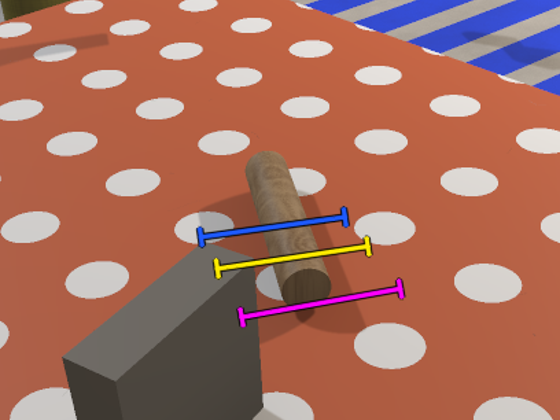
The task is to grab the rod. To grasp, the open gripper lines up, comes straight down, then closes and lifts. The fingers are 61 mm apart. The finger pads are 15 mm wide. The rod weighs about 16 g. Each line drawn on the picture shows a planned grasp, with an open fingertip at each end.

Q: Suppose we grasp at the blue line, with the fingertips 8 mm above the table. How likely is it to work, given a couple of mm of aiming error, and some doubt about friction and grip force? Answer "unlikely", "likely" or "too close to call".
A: likely
